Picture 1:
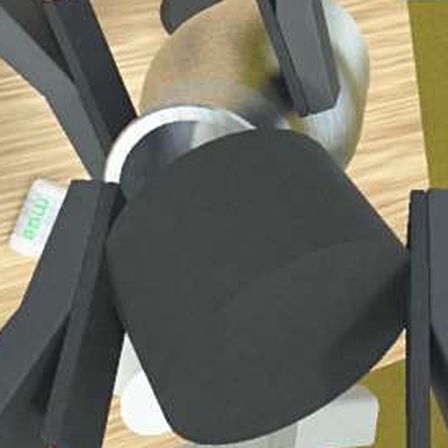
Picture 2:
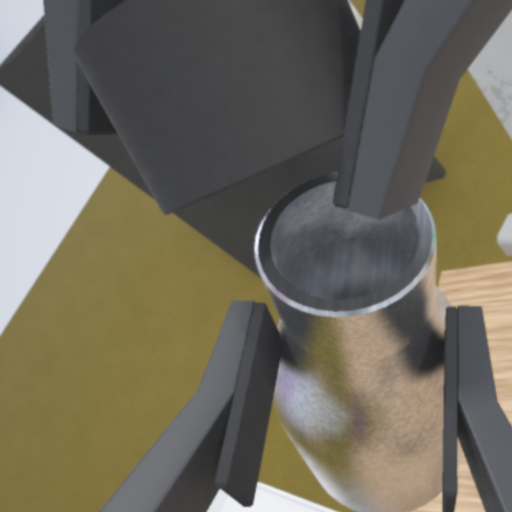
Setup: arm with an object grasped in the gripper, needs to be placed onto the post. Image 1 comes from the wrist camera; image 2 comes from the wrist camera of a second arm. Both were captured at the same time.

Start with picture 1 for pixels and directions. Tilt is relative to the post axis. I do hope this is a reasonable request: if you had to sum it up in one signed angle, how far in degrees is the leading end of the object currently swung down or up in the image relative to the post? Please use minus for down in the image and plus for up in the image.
+23.9°

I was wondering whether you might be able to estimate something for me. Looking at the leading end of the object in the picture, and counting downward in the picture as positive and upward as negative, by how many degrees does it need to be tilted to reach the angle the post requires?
+23.9°

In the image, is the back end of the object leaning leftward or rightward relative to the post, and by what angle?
Rightward, 34.1°

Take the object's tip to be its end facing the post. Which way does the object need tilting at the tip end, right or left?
Right
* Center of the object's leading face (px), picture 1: (227, 228)
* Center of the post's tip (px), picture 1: (193, 194)
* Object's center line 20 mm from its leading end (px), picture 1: (299, 345)
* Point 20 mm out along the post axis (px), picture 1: (153, 249)
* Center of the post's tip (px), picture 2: (345, 235)
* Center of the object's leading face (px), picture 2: (282, 162)
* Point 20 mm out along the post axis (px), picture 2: (324, 135)
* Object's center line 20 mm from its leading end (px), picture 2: (209, 14)
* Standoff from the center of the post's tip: 1.3 cm
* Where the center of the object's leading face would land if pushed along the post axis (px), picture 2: (300, 221)
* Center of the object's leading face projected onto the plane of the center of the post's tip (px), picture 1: (245, 195)

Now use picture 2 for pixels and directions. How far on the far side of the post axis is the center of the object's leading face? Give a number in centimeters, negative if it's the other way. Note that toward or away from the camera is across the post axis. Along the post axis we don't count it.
+0.5

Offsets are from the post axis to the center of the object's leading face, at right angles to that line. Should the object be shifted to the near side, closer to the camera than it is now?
Yes
